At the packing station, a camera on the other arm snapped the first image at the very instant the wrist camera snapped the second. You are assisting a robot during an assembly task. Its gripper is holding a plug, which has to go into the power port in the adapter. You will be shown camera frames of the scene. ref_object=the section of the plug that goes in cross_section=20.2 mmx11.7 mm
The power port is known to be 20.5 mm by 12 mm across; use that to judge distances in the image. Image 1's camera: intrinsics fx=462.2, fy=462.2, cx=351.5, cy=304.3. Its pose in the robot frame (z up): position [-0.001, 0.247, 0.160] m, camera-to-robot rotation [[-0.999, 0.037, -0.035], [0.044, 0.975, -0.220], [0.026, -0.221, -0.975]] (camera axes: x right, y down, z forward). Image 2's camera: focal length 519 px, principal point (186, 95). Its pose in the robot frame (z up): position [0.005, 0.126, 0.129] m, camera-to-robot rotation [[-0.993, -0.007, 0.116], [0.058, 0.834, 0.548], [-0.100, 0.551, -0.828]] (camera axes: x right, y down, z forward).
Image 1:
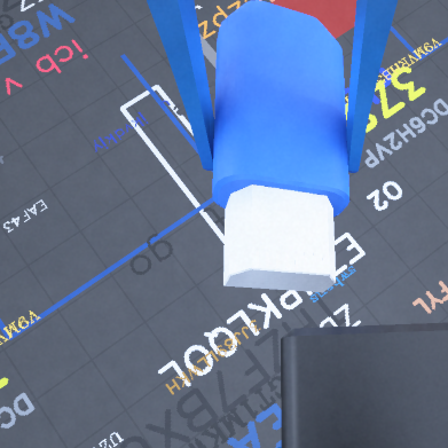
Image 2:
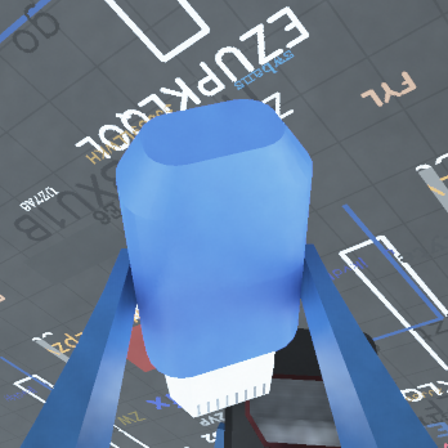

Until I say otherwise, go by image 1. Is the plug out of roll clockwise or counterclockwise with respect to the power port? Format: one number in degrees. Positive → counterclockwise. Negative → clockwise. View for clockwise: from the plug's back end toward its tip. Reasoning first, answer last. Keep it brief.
Across its tip, its midline runs from (228, 277) to (333, 285)
Matched to the power port, that would run from (228, 283) to (337, 279)
So it's rolled about 21° counterclockwise
Answer: 21
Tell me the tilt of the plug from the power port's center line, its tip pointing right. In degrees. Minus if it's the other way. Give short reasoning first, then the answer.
Tip at (283, 281)
50 mm back along its center line: (281, 55)
If it were straight, that would be at (281, 55)
The difference has a component of 0.0 px right
At about 4.74 px/mm, that's 0.0 / 4.74 = 0.0 mm
Its back end leans asin(0.0 / 50) = 0° that way
Answer: 0
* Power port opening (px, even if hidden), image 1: (370, 337)
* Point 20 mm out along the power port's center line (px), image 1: (364, 235)
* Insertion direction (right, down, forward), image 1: [0.04, 0.97, -0.24]
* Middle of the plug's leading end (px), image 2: (221, 374)
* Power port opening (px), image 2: (302, 410)
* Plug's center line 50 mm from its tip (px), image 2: (213, 169)
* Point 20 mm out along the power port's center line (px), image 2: (309, 351)
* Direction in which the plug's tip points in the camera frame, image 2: [0.06, 0.84, 0.54]
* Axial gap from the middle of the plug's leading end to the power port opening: 11.2 mm
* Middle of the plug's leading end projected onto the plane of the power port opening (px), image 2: (222, 405)
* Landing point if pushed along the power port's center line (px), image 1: (284, 340)
